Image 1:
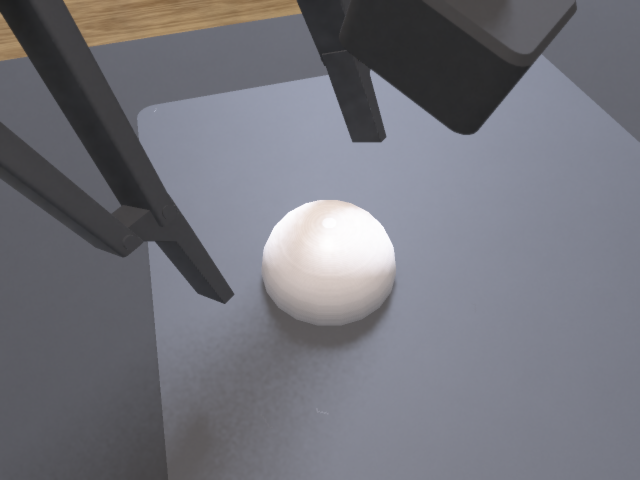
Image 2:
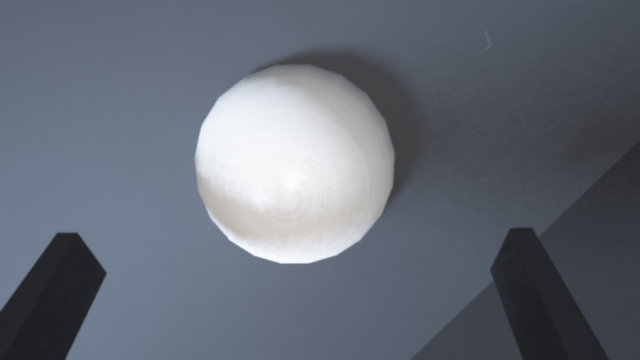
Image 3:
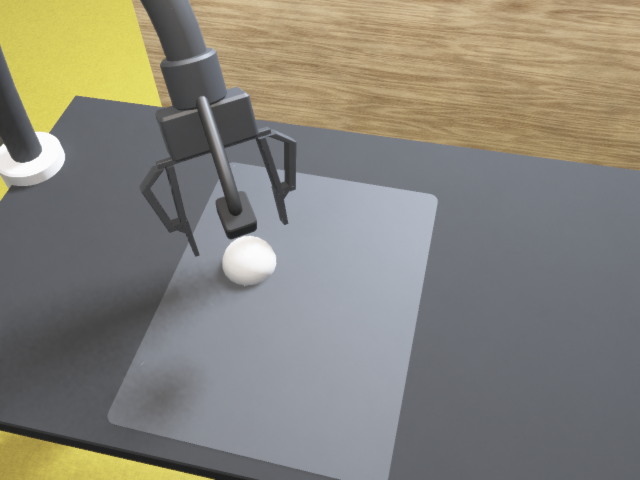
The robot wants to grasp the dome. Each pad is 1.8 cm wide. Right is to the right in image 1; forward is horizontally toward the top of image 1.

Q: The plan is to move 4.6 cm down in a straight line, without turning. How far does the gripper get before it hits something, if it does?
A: About 3.4 cm
